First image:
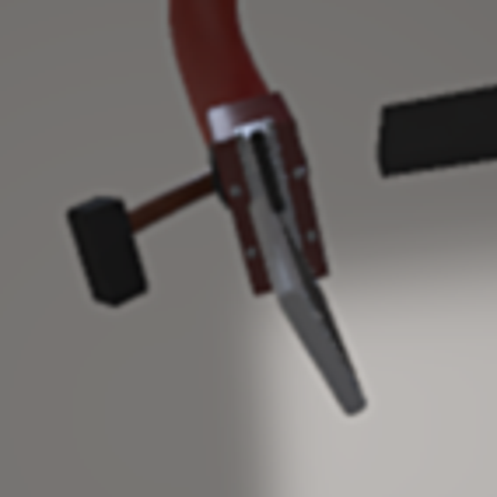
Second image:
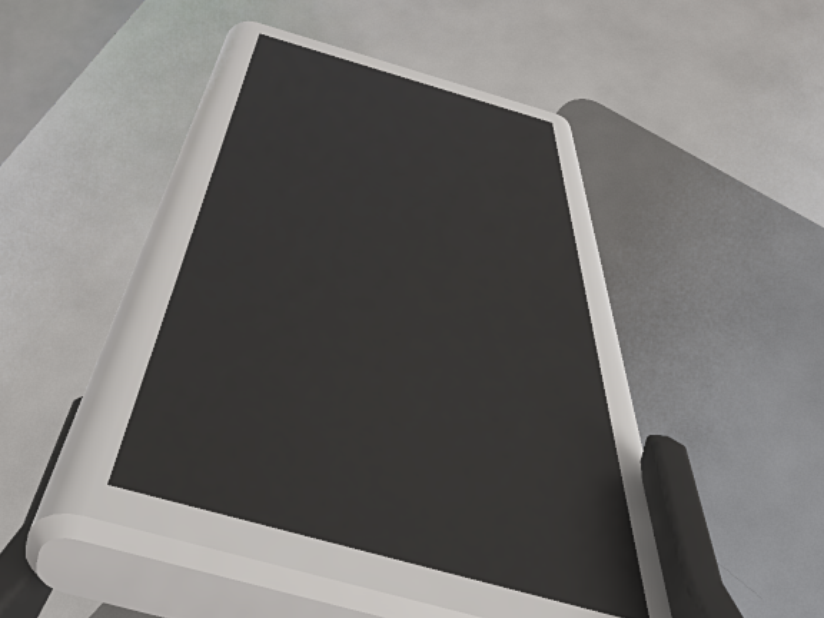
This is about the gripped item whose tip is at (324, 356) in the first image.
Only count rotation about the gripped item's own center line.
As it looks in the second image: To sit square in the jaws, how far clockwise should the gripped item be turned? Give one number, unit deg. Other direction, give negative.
-15
